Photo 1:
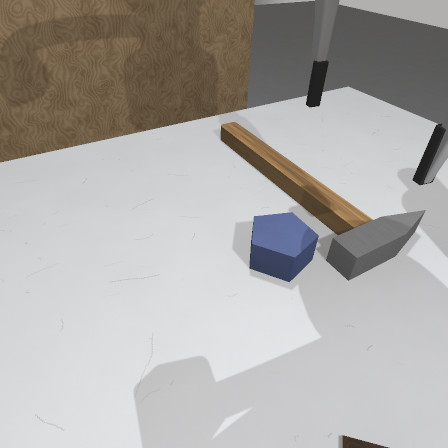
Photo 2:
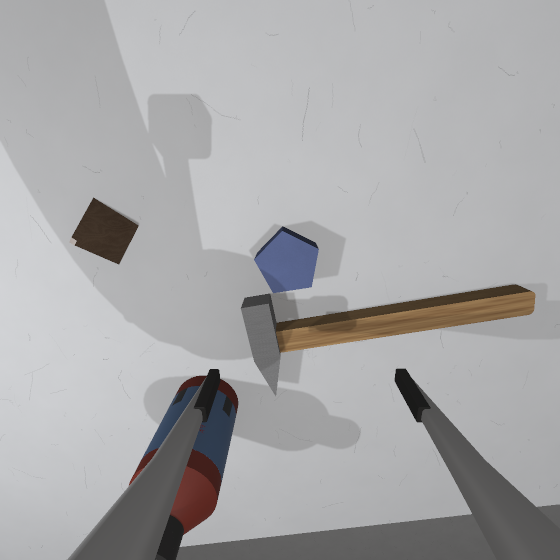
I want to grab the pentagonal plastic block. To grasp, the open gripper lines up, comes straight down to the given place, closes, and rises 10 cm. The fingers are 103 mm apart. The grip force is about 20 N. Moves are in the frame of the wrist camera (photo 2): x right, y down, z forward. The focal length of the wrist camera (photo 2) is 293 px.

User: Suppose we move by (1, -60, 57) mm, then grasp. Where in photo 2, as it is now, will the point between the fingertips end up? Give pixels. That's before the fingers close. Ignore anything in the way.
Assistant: (300, 275)

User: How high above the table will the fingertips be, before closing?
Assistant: 8 mm

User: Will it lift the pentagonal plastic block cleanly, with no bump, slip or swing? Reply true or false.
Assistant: true
